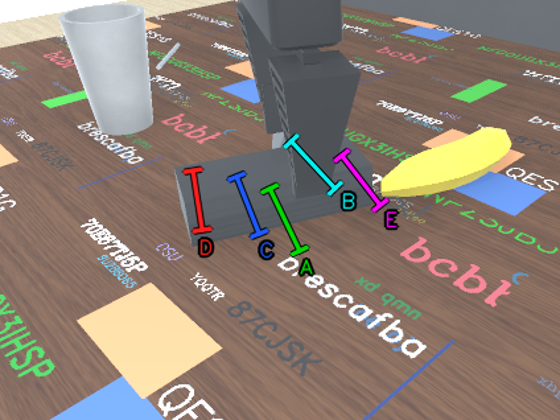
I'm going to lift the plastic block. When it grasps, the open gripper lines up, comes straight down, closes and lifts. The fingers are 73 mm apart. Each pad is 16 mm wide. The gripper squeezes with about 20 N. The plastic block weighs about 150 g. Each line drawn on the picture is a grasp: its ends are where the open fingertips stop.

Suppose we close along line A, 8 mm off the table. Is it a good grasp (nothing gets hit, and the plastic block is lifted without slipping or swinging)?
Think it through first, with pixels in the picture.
Open fingertips: [269, 188] and [299, 250]
Way in: a finger hits the plastic block at [251, 156].
Answer: No
